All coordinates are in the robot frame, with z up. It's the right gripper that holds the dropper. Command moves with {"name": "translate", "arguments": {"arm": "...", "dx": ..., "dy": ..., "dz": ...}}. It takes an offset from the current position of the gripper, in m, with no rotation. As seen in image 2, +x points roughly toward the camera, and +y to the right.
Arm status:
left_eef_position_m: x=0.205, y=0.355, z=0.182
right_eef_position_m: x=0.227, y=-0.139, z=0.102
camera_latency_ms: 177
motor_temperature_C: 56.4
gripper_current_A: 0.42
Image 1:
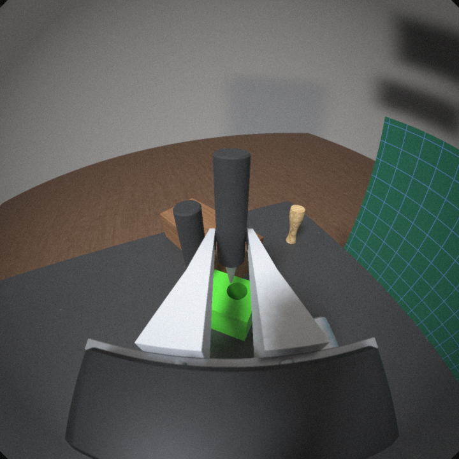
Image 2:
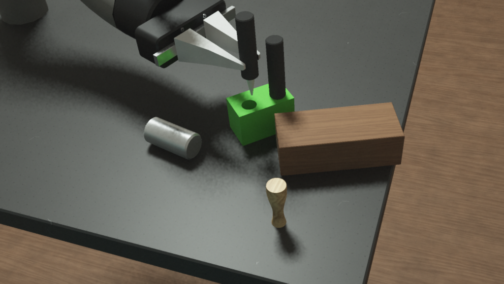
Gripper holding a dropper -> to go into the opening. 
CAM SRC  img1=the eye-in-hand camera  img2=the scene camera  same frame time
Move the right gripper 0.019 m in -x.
{"name": "translate", "arguments": {"arm": "right", "dx": -0.019, "dy": 0.000, "dz": 0.000}}
